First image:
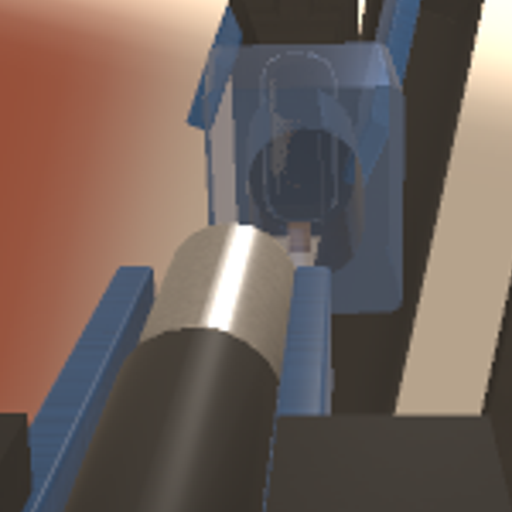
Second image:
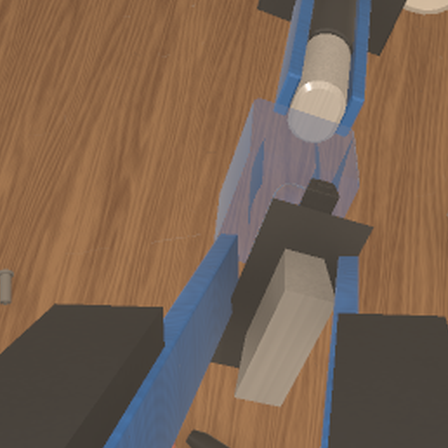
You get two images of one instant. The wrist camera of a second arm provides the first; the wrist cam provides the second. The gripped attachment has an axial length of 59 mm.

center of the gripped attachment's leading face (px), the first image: [306, 205]
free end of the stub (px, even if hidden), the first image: [234, 305]
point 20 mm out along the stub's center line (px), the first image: [251, 243]
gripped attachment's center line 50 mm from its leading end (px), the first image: [294, 91]
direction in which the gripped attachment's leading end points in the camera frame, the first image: [0.08, 0.43, -0.90]
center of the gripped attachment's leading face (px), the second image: [285, 164]
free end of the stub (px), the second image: [316, 115]
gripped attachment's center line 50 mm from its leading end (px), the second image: [283, 315]
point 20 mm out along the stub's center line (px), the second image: [309, 157]
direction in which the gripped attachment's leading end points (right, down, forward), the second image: [-0.06, -0.67, 0.74]
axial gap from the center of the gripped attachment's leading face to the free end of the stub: 29.0 mm
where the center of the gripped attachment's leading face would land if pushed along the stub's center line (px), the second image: [296, 102]
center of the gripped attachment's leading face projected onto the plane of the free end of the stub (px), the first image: [291, 290]

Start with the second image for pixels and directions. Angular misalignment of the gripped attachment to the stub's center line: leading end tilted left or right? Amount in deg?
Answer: left, 6 deg

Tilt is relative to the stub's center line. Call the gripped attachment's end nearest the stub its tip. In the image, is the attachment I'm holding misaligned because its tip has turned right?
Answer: No

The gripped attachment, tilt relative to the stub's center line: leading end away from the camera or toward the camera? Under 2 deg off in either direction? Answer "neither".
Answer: neither

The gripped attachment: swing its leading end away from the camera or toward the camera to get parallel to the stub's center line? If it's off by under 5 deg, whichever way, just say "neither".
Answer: neither

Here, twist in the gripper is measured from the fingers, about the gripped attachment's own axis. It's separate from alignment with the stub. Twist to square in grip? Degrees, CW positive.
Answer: -21°

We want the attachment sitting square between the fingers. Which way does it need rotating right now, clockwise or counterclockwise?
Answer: It needs rotating counterclockwise, by 21°.

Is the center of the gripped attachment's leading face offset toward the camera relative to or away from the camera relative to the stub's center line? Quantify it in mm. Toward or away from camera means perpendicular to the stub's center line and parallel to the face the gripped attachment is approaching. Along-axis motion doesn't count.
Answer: toward, 2.9 mm

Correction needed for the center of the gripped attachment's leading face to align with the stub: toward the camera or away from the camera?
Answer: away

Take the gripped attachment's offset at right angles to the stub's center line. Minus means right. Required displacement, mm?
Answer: -5.6 mm

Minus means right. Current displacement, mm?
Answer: 5.6 mm

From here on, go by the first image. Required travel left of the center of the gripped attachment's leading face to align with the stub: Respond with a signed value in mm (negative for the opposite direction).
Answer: 5.5

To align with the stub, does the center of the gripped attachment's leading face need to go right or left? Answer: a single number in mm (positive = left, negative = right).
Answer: 5.5

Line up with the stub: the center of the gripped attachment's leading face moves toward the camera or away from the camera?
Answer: away

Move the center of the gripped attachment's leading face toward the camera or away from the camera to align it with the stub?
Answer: away

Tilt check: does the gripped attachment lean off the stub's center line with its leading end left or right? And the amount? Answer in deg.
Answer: right, 6 deg
